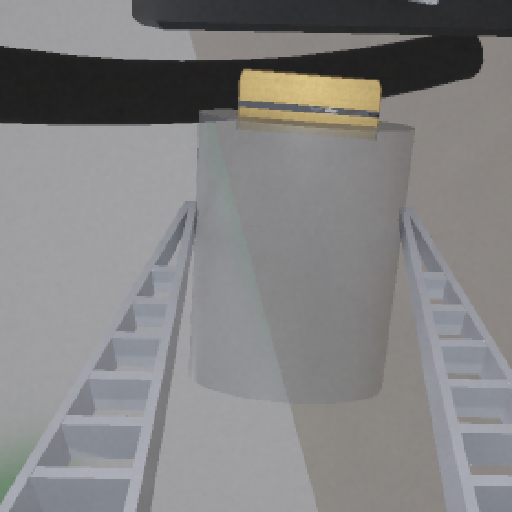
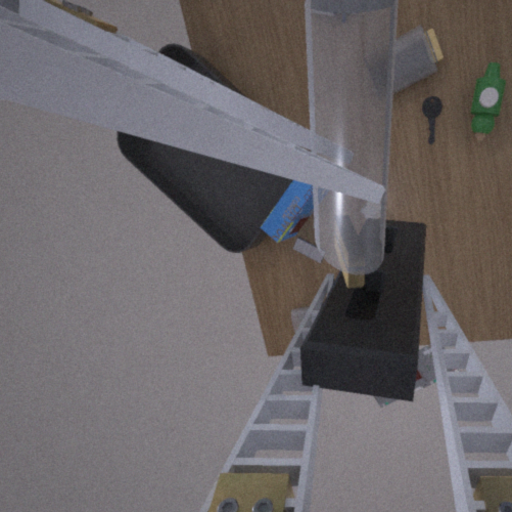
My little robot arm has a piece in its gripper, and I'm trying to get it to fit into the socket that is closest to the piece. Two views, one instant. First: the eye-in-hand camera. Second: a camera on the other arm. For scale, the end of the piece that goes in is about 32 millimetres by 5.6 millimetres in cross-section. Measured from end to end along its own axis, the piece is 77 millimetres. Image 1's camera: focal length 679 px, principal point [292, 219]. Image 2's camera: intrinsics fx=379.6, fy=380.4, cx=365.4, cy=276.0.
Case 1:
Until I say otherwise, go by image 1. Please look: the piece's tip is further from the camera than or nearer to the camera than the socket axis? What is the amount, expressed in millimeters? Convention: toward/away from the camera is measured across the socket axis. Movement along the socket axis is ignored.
6.8 mm nearer
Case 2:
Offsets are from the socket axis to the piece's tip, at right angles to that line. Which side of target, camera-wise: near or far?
Near.
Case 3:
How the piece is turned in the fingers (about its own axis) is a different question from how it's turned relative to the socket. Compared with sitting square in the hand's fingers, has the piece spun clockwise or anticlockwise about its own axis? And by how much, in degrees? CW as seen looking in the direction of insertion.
1° anticlockwise
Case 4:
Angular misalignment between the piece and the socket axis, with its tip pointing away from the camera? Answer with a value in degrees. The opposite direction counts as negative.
1
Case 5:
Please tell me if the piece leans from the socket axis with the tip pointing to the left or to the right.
right
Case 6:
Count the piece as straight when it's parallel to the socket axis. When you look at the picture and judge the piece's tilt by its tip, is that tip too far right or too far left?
The tip is too far right.
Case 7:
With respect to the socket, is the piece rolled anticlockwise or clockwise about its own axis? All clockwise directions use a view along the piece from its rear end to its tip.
anticlockwise
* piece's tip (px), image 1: [311, 74]
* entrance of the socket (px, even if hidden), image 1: [300, 30]
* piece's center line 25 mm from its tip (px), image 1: [302, 182]
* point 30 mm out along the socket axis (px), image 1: [295, 157]
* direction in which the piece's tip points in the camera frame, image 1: [0.08, -0.96, -0.28]
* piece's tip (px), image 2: [348, 265]
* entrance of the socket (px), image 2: [367, 291]
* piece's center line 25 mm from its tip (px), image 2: [348, 198]
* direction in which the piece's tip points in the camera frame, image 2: [-0.03, 0.87, 0.50]
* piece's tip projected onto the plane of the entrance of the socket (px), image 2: [347, 288]
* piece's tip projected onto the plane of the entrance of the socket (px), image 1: [313, 31]
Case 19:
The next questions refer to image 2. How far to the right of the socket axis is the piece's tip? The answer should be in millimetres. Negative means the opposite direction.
-7.3
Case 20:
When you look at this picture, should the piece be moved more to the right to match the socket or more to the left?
right
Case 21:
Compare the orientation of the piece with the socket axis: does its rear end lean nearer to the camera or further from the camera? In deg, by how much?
3° nearer
